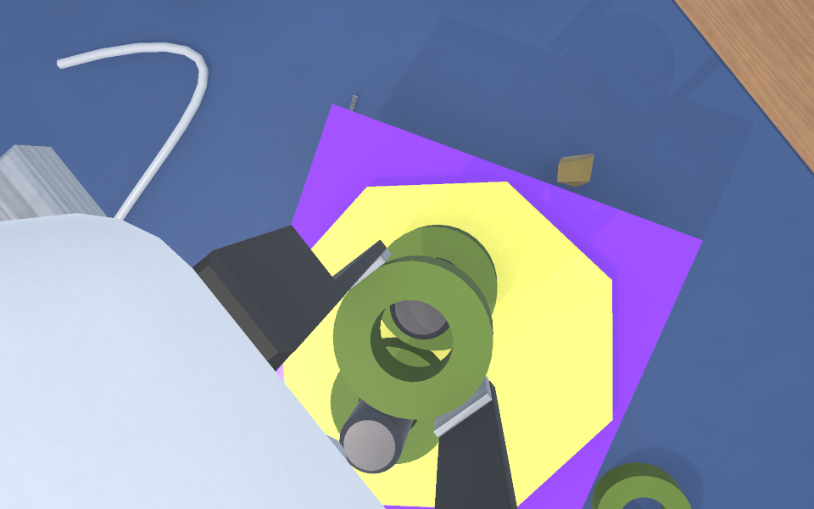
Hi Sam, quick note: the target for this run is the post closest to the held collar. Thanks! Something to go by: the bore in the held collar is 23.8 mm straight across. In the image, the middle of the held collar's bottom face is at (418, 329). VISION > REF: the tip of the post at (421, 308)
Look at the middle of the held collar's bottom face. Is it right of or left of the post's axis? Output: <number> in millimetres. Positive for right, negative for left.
-1.1
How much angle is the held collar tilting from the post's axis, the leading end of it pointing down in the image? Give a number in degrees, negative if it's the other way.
0.0
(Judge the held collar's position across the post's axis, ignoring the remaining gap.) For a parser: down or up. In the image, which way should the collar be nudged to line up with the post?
up
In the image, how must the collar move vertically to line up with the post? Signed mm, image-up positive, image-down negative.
+6.7 mm
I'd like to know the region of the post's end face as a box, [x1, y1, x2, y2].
[395, 281, 449, 334]
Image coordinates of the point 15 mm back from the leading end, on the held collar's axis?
(411, 341)
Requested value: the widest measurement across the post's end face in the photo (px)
55 px
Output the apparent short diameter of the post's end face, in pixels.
53 px
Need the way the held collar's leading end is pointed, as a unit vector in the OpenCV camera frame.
[0.15, -0.10, 0.98]
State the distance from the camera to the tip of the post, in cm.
18.5 cm
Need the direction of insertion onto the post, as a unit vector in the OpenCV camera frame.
[0.15, -0.10, 0.98]
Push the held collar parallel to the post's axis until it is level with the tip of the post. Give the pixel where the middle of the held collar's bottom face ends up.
(418, 329)
